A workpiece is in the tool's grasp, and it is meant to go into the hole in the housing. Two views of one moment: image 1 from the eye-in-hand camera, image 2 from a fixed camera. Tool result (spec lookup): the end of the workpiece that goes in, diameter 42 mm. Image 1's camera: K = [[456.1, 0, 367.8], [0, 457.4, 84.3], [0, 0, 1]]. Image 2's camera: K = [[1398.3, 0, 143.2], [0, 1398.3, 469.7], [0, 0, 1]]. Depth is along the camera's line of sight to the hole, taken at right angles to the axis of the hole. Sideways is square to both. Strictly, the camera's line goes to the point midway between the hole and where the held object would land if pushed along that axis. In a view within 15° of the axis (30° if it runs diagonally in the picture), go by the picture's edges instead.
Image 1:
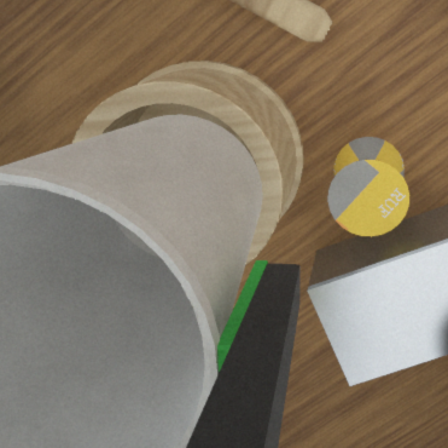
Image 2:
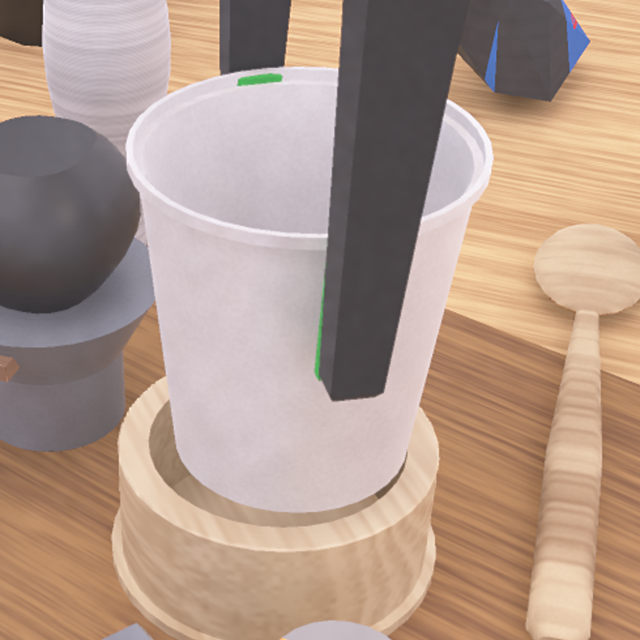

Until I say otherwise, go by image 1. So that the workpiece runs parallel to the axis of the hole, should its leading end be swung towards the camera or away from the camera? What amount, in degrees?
0 degrees
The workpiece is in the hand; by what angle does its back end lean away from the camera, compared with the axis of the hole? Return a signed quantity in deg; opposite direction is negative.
0
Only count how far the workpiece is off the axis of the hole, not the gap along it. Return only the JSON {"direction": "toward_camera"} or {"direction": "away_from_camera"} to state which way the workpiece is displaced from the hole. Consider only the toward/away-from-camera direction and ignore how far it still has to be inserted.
{"direction": "toward_camera"}
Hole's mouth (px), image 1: (173, 188)
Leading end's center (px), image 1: (183, 191)
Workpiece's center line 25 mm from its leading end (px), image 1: (135, 241)
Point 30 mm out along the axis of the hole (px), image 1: (113, 247)
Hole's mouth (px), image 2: (277, 440)
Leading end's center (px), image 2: (290, 435)
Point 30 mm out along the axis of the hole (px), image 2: (284, 304)
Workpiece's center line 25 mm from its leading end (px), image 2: (297, 321)
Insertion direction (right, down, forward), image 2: [0.02, 0.77, 0.64]
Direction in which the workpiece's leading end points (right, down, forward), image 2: [0.02, 0.76, 0.64]
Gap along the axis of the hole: 4.3 mm
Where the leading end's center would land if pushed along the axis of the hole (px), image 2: (289, 454)
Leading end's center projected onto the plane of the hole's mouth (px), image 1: (189, 185)
